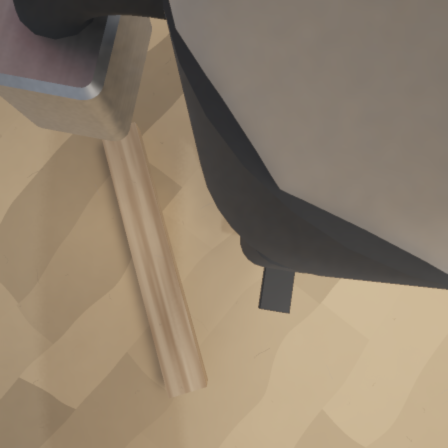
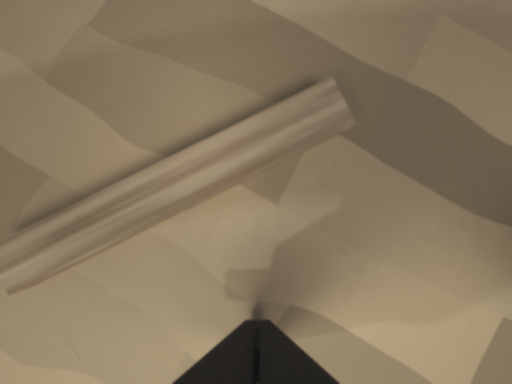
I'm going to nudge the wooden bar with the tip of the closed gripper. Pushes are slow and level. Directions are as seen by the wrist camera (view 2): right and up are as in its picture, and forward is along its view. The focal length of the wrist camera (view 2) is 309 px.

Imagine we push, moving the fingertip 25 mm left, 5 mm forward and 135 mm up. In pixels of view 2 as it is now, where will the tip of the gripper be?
[207, 58]

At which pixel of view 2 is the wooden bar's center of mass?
[175, 186]

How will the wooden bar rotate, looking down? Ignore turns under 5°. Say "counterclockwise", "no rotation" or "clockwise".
counterclockwise

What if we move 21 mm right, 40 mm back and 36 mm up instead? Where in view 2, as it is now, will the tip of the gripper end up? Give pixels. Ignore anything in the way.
[317, 285]
